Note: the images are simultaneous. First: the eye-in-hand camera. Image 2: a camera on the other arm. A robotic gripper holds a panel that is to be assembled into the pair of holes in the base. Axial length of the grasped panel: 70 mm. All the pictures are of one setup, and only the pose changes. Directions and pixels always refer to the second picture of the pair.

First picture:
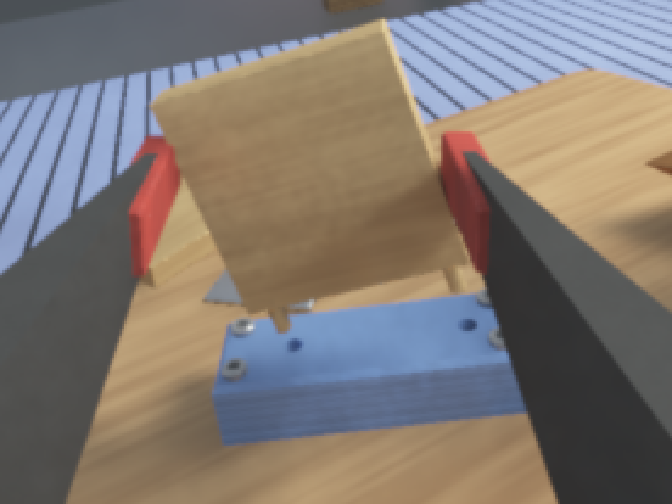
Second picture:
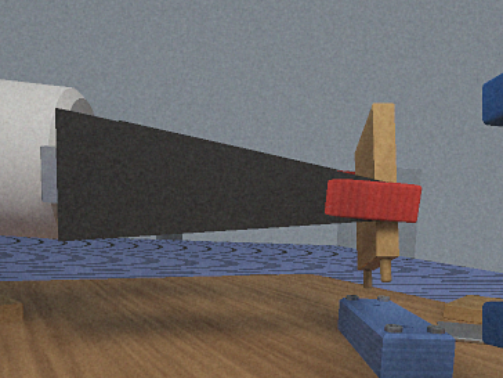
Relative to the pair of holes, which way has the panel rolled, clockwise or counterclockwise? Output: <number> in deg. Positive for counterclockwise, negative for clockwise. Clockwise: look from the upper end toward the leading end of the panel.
-6
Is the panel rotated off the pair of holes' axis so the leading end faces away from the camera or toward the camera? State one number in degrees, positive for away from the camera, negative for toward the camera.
-11
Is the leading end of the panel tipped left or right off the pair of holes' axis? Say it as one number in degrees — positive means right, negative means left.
6
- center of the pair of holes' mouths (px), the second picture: (389, 314)
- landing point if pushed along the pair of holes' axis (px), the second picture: (374, 313)

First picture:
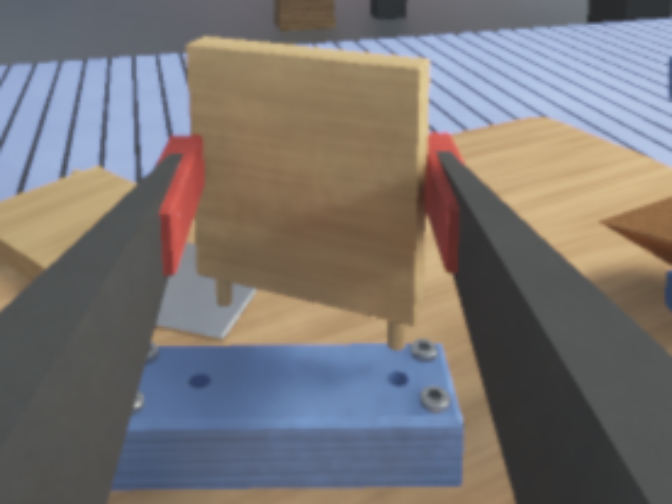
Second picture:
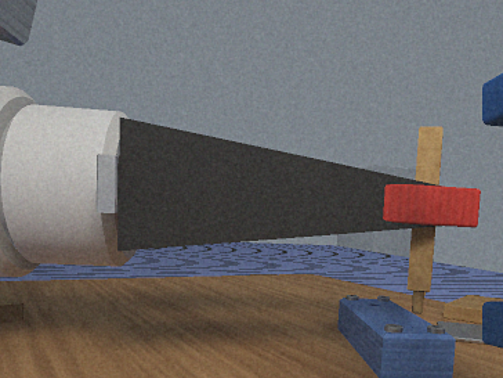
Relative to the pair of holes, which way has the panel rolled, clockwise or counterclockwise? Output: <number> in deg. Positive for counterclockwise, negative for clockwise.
-23
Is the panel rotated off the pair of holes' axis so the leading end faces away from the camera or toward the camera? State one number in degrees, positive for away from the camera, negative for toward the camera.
0
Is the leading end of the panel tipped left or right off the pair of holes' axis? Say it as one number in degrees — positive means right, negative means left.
0
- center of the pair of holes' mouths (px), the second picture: (389, 314)
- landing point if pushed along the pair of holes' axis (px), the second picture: (418, 316)

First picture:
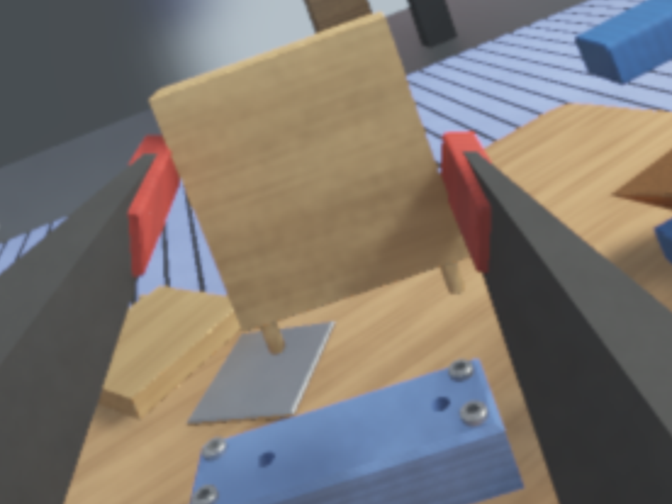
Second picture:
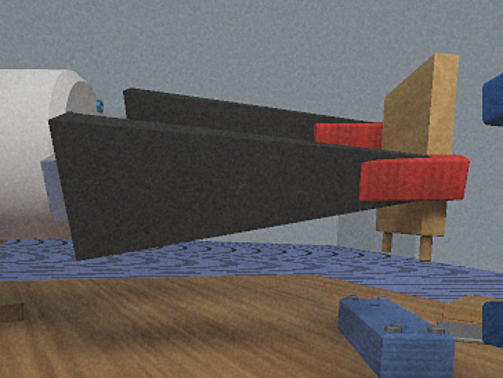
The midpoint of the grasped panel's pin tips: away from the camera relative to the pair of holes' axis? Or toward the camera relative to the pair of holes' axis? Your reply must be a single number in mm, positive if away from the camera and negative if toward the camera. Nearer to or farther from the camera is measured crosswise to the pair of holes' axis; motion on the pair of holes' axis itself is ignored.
-12.5
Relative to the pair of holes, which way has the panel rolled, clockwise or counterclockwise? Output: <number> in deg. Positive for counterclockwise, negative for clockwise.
0
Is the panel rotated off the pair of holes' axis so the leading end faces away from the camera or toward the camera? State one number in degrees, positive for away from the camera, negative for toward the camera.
0
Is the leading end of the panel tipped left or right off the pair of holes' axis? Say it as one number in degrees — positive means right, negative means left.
0
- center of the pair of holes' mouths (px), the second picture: (389, 314)
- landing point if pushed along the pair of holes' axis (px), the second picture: (398, 321)

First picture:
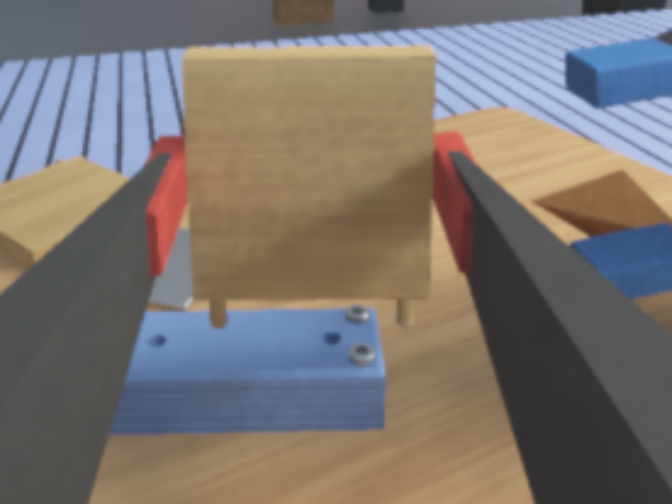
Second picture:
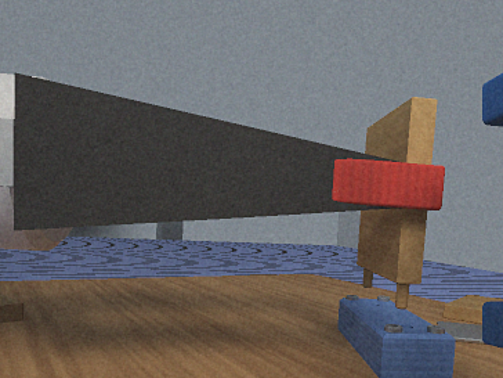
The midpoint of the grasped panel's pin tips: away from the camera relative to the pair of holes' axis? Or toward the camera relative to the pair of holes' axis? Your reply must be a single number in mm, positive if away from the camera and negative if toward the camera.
-19.9
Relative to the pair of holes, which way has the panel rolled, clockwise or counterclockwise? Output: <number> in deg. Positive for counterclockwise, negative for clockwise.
0
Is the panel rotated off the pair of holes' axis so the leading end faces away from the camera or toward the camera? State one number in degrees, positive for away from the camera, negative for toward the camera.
0
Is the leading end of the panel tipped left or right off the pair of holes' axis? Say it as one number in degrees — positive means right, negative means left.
-1
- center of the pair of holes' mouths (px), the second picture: (389, 314)
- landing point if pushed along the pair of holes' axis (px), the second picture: (380, 323)
